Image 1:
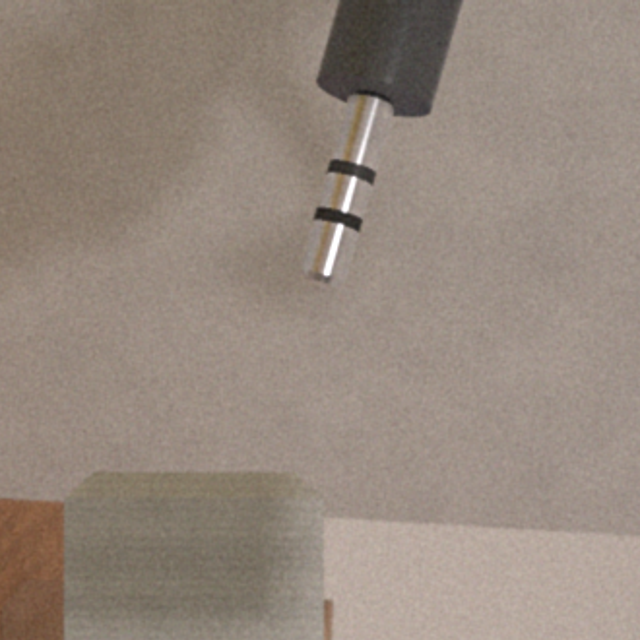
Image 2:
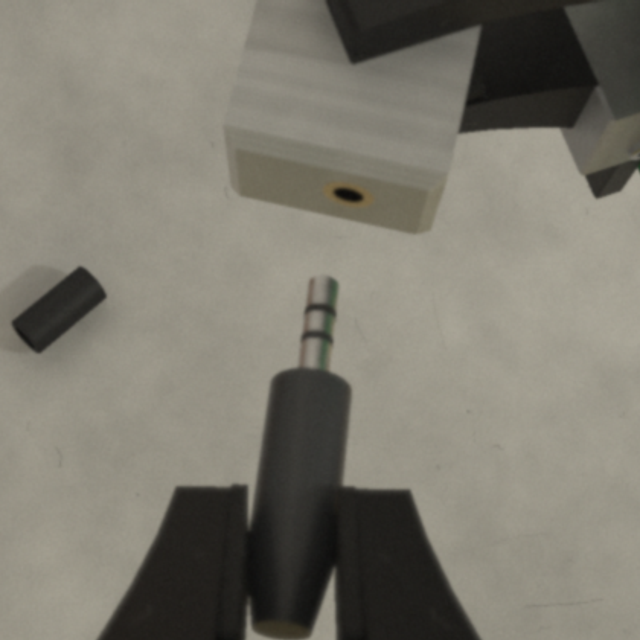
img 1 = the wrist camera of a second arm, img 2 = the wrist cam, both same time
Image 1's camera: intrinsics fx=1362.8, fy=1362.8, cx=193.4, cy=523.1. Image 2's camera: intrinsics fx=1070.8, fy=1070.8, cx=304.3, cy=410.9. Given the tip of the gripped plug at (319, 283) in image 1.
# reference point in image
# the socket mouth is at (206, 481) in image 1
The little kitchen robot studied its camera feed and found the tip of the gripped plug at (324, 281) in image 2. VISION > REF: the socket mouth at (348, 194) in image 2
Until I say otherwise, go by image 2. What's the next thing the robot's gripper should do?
Tilt the gripped plug's tail end 5° left and 16° away from the camera, pivoting on its tip. Move the gripped plug 8 mm away from the camera. Then guide it straight in.
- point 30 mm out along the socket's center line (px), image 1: (206, 75)
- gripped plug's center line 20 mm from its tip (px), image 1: (396, 14)
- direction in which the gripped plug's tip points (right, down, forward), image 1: [-0.27, 0.96, 0.07]
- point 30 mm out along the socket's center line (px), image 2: (292, 429)
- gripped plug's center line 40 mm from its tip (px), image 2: (281, 629)
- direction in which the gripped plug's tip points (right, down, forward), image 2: [0.11, -0.87, 0.48]
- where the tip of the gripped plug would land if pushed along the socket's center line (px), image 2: (352, 163)
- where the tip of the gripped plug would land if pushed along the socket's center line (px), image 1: (320, 481)

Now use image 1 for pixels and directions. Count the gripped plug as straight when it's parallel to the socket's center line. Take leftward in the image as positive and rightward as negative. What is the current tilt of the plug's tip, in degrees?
16°

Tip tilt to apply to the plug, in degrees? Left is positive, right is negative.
-16°
